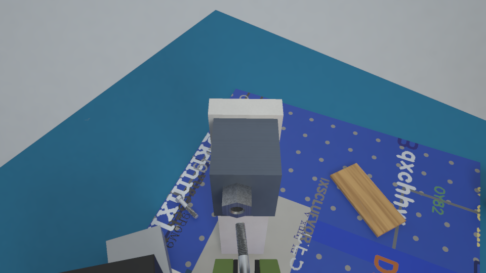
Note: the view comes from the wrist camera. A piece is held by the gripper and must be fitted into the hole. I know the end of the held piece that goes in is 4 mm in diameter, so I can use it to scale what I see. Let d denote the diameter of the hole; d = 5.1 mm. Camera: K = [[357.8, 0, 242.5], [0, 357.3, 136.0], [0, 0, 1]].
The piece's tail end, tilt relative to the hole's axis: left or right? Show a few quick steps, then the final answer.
Tip at [240, 224]
10 mm back along its center line: [242, 248]
If it were straight, that would be at [239, 248]
The difference has a component of 2.7 px right
At about 2.59 px/mm, that's 2.7 / 2.59 = 1.0 mm
Its tail end leans asin(1.0 / 10) = 6° that way, so its tip points left
Answer: Right
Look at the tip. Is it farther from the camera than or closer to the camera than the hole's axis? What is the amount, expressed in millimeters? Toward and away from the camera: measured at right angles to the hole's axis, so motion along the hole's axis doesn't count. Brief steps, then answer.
Tip at [240, 224], hole at [236, 210]
Gap along the axis ≈ 5.4 mm
Pushed straight in, it lands at [240, 211]
Its miss has a component of 1.3 px farther from the camera
Scale that way ≈ 1.13 px/mm
Offset = 1.3 / 1.13 = 1.2 mm
Answer: Farther, 1.2 mm
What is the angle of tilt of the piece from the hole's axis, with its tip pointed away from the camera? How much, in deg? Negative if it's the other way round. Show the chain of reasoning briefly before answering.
If it were straight, the piece would be seen about 65° from end-on
It's seen about 66° from end-on
Its tail end leans 66 - 65 = 1° farther from the camera, so its tip points closer to the camera
Answer: -1
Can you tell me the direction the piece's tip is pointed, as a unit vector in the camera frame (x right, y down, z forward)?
[-0.10, -0.78, 0.62]
